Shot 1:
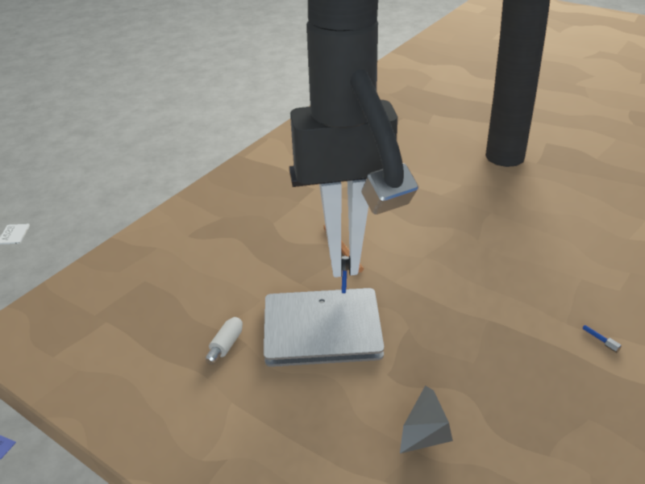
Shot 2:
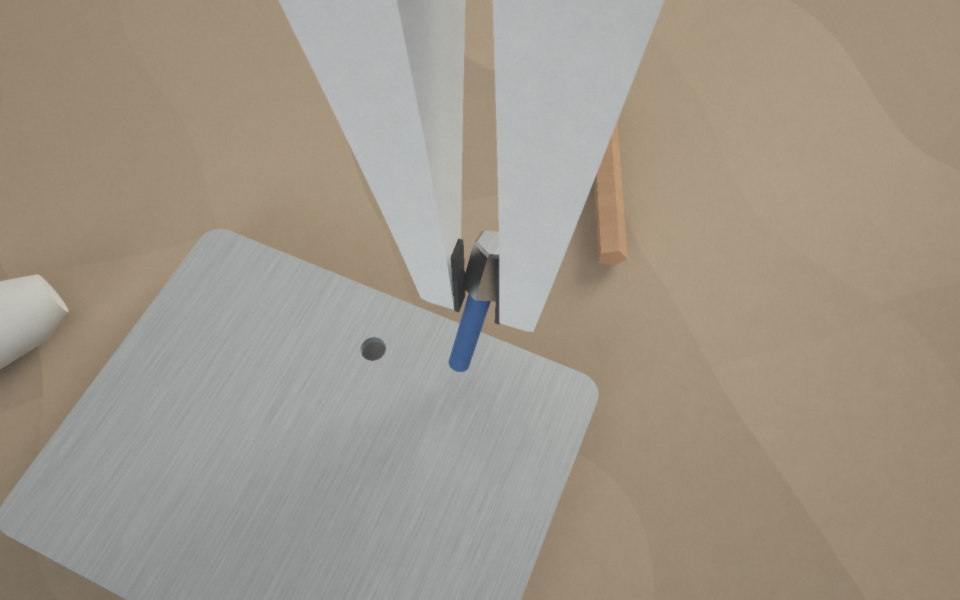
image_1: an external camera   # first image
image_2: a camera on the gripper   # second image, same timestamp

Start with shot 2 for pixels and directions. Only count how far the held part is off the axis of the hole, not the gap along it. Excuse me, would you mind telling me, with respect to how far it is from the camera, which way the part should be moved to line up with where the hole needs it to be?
Farther from the camera
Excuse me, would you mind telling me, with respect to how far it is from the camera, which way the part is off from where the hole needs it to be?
Too near the camera
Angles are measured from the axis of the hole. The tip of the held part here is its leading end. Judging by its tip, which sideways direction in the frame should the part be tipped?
Right
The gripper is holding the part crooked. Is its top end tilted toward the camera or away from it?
away
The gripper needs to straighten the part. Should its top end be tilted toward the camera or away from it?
toward
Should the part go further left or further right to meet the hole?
left
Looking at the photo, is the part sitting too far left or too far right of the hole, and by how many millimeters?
Too far right, 17.0 mm
